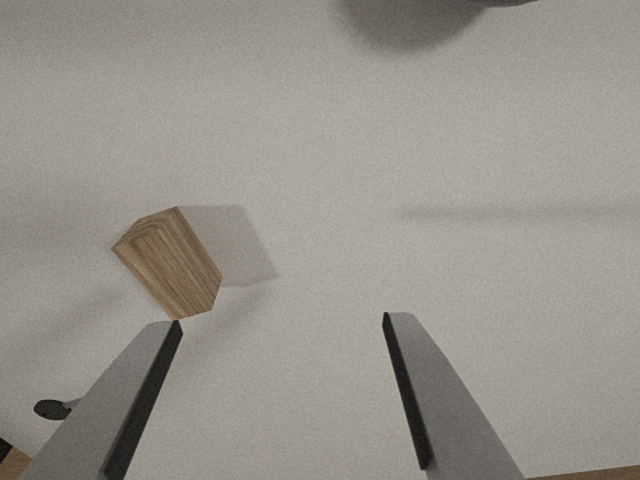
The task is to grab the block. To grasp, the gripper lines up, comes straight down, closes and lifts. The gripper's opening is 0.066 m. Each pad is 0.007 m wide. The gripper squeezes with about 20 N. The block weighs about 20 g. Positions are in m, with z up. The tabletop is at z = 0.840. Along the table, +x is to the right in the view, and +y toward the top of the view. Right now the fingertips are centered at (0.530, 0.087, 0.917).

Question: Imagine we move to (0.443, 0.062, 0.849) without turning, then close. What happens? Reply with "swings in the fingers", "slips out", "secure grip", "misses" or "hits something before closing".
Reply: hits something before closing
